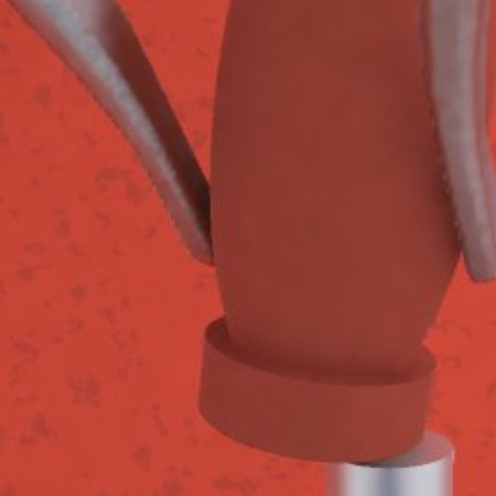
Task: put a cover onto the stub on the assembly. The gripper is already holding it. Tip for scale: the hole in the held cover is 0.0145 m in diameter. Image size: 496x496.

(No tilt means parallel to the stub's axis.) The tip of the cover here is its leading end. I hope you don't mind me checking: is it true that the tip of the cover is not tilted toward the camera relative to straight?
Yes
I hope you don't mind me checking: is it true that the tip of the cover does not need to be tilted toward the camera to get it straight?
No
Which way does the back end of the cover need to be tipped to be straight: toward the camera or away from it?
The back end needs to be tipped away from the camera.
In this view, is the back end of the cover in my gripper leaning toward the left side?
No
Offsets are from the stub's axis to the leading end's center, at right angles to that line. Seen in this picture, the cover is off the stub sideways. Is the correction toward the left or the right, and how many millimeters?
Toward the right, 8.0 mm
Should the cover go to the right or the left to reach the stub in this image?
The right
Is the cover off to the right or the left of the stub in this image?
The left
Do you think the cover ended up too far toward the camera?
No
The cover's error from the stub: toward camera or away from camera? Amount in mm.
Away from camera, 3.8 mm.
